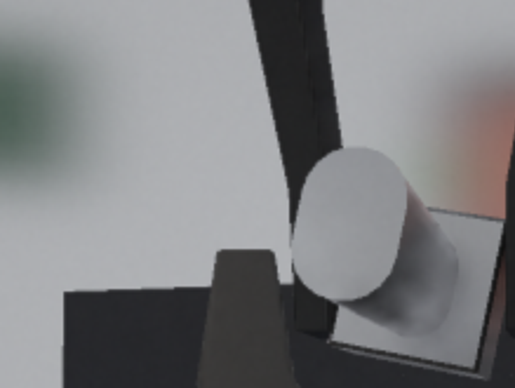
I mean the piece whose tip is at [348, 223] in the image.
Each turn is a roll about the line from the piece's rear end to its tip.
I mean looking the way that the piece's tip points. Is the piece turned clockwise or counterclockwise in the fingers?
Counterclockwise
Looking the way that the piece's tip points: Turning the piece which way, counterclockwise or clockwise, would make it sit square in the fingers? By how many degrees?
Clockwise, 11°
